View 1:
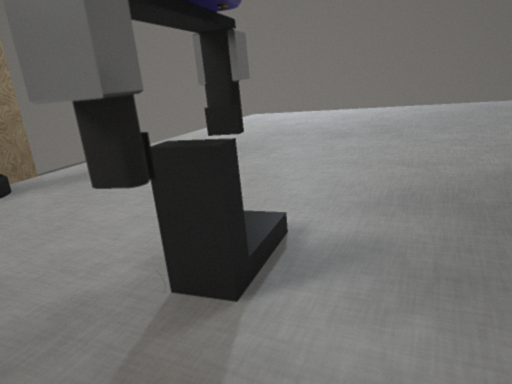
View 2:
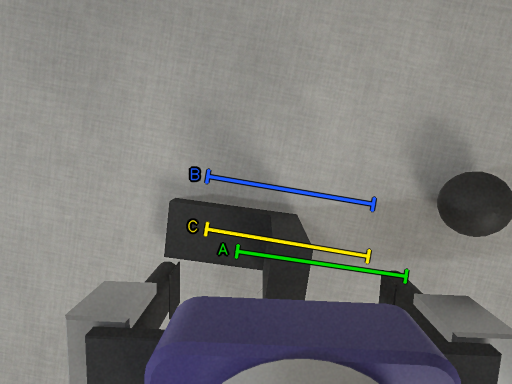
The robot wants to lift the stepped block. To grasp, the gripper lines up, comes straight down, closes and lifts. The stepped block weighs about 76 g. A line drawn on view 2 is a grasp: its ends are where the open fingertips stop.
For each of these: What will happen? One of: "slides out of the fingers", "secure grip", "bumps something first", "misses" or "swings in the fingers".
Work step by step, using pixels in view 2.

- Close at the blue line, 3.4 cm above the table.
Open fingertips: (207, 176) and (373, 204)
Way in: clear.
Between the pads: nothing. They close 0.9 cm to the side of it.
Answer: misses
